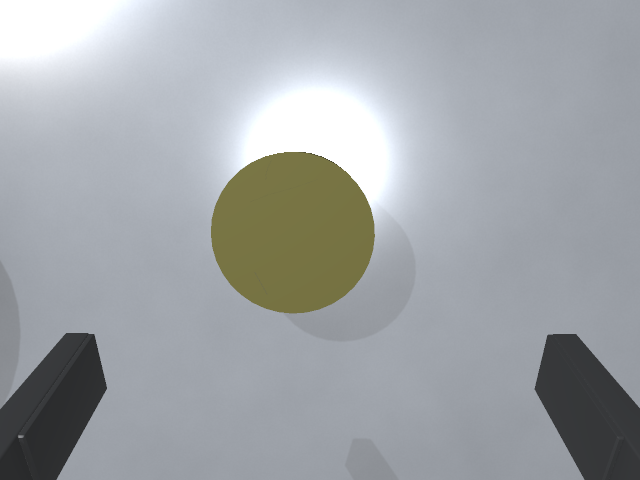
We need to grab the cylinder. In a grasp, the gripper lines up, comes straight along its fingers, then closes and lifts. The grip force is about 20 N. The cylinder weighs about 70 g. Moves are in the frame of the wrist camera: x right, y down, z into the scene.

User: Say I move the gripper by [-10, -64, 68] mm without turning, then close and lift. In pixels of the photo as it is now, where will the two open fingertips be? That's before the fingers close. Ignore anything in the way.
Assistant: [155, 147] and [434, 147]

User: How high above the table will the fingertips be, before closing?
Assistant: 19 mm

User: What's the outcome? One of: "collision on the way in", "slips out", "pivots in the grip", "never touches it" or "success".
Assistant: slips out

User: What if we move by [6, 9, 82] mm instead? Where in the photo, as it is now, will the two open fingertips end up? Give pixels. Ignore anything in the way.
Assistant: [205, 335] and [465, 335]

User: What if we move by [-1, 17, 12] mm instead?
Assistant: [115, 416] and [515, 417]

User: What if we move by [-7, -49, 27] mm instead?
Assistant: [118, 172] and [475, 173]

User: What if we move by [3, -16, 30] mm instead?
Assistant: [156, 282] and [506, 283]

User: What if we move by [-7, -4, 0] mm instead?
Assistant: [70, 346] and [509, 346]

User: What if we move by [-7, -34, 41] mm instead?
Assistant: [135, 225] and [462, 226]
